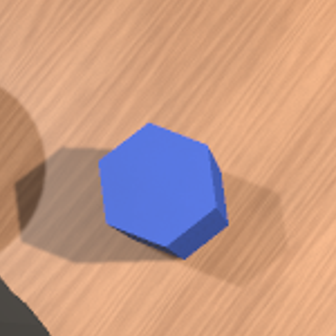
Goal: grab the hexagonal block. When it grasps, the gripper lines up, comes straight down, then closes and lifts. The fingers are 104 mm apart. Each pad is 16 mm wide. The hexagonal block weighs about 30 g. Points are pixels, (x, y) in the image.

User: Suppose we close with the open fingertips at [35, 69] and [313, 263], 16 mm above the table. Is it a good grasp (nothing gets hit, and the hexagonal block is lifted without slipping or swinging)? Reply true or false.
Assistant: true
